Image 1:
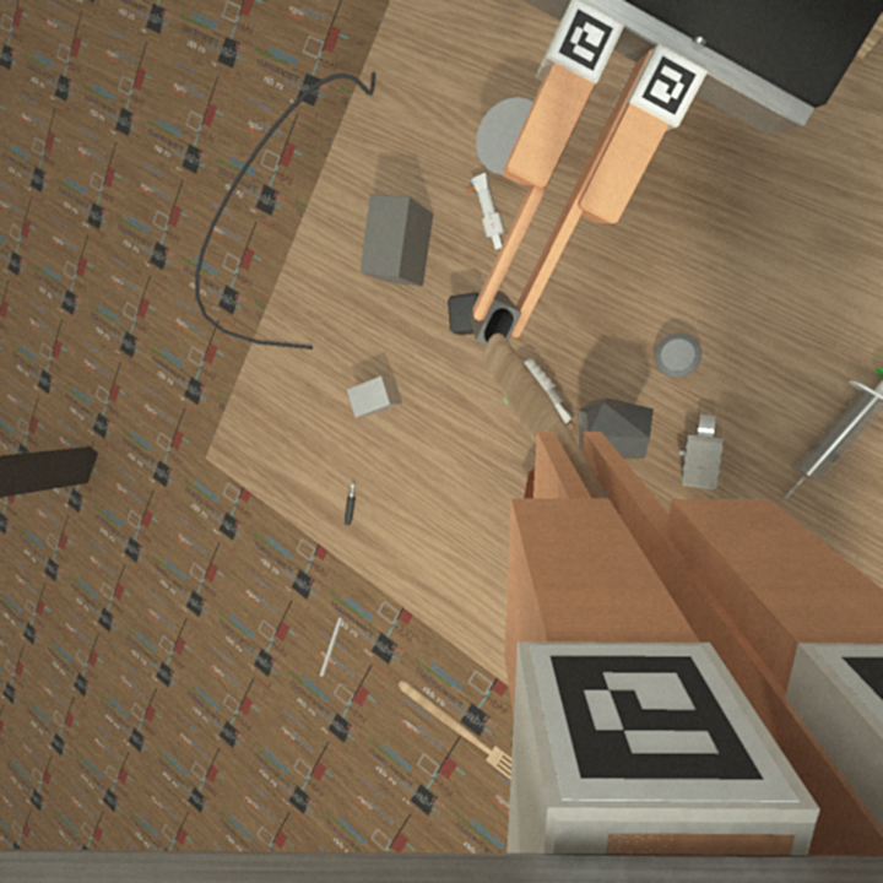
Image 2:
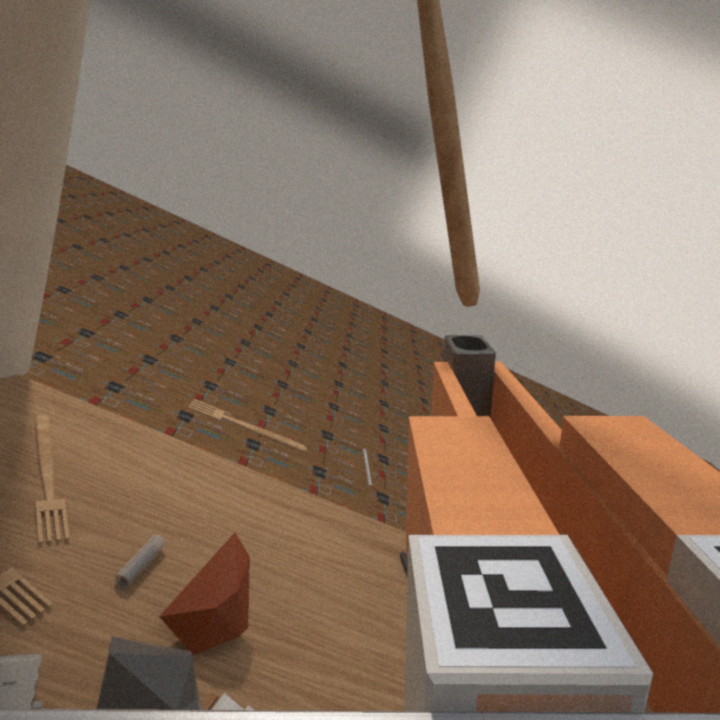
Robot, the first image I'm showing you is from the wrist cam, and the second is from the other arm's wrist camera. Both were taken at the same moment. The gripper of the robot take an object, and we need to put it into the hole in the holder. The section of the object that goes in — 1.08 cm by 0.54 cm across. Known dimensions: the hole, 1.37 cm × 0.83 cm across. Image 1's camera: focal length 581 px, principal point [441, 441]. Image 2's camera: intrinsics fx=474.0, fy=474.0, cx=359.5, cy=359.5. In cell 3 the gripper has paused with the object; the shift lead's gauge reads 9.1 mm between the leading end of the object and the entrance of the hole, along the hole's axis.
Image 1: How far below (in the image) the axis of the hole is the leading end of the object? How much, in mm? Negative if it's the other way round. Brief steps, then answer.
Leading end at [491, 345], hole at [498, 326]
Gap along the axis ≈ 9.1 mm
Pushed straight in, it lands at [489, 340]
Its miss has a component of 13.6 px toward the bottom of the picture
Scale that way ≈ 2.84 px/mm
Offset = 13.6 / 2.84 = 4.8 mm
Answer: 4.8
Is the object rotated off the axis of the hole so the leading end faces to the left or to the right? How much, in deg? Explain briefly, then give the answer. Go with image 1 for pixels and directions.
Leading end at [491, 345]
50 mm back along its center line: [530, 404]
If it were straight, that would be at [504, 380]
The difference has a component of 27.9 px to the right
At about 3.83 px/mm, that's 27.9 / 3.83 = 7.3 mm
Its rear end leans asin(7.3 / 50) = 8° that way, so its leading end points to the left
Answer: Left, 8 degrees
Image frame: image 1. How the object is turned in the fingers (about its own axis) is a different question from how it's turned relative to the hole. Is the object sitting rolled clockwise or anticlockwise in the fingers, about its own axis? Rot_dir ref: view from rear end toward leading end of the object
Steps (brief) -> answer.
Across its leading end, its midline runs from [487, 353] to [495, 336]
Square in the fingers, that would run from [491, 354] to [492, 335]
So it's rolled about 25° clockwise
Answer: Clockwise
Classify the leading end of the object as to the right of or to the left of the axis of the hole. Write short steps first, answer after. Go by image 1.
Leading end at [491, 345], hole at [498, 326]
Gap along the axis ≈ 9.1 mm
Pushed straight in, it lands at [489, 340]
Its miss has a component of 8.3 px to the left
Scale that way ≈ 2.84 px/mm
Offset = 8.3 / 2.84 = 2.9 mm
Answer: Left
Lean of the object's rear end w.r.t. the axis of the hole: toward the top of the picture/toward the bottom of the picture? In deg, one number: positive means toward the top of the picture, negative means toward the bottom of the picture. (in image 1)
-8
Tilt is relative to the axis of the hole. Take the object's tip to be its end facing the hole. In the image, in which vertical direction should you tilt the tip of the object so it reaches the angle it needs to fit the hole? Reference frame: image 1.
Down
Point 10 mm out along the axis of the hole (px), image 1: [500, 331]
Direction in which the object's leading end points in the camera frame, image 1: [-0.13, -0.46, 0.88]
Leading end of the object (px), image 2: [469, 304]
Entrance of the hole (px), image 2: [469, 342]
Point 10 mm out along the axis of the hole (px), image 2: [471, 305]
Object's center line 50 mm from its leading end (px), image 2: [442, 103]
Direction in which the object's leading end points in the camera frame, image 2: [0.19, 0.95, 0.26]
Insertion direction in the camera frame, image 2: [0.01, 0.95, 0.33]
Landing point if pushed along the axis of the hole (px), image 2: [467, 336]
